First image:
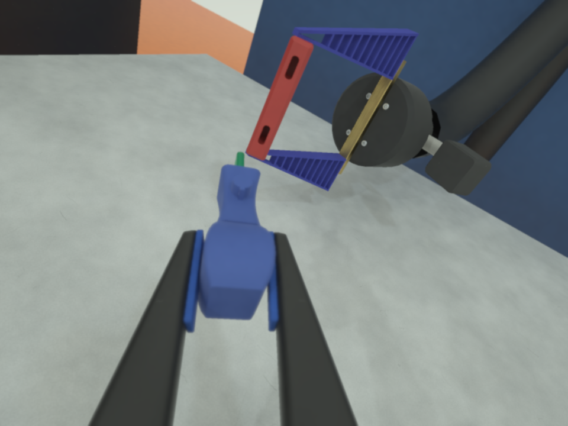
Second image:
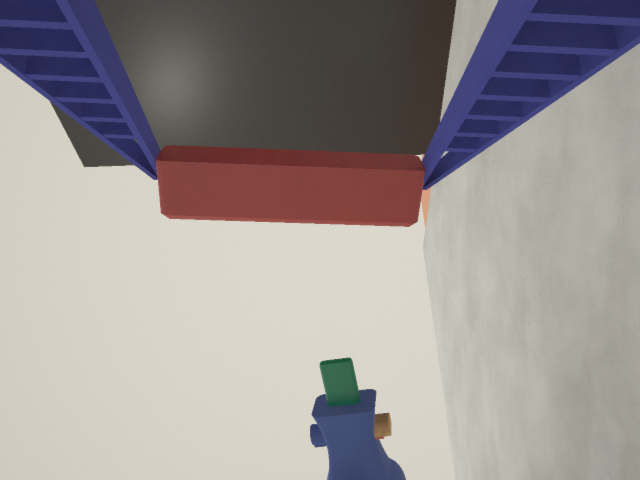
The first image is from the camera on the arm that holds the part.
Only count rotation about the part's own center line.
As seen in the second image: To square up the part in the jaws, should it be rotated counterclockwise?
no
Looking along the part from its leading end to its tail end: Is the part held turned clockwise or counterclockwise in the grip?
counterclockwise
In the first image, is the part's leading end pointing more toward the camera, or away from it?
away
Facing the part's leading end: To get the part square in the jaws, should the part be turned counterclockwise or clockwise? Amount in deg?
clockwise, 8 degrees
